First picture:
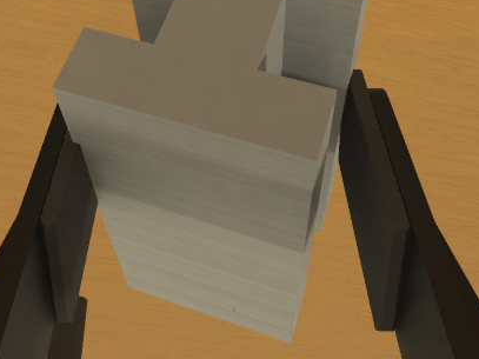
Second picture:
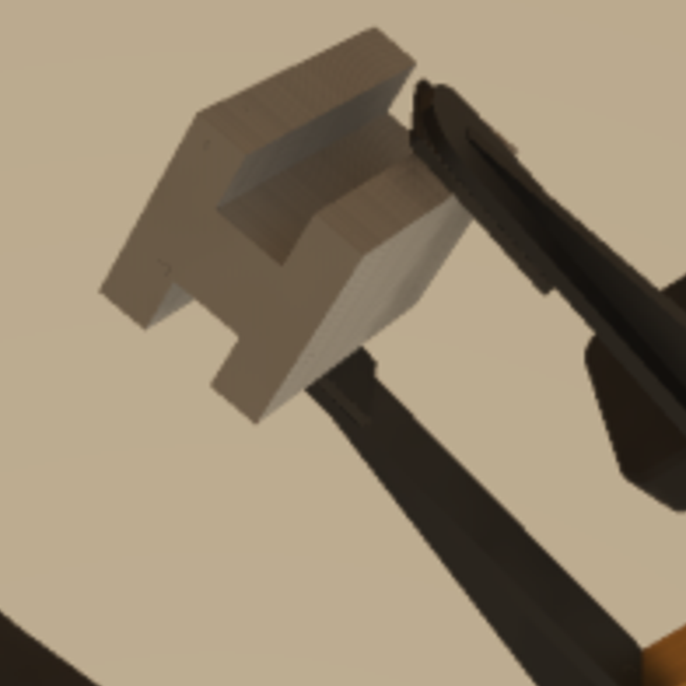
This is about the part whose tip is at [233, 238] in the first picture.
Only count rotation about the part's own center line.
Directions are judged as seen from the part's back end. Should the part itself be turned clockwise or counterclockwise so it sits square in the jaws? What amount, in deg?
counterclockwise, 18°
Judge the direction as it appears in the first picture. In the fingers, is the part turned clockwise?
yes
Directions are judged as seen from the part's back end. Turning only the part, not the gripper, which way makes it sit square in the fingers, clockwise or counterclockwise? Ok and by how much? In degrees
counterclockwise, 18°
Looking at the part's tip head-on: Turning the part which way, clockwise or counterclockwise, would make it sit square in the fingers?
clockwise
